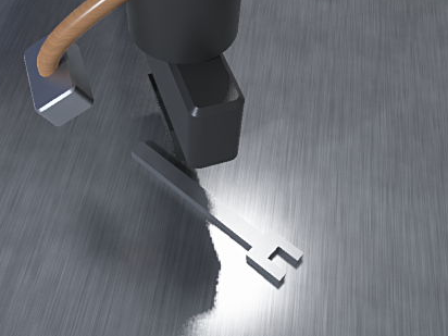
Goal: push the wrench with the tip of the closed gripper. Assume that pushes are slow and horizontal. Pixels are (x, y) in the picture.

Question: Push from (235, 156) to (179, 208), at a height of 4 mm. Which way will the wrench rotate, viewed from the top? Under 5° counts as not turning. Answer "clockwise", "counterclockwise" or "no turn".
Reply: counterclockwise
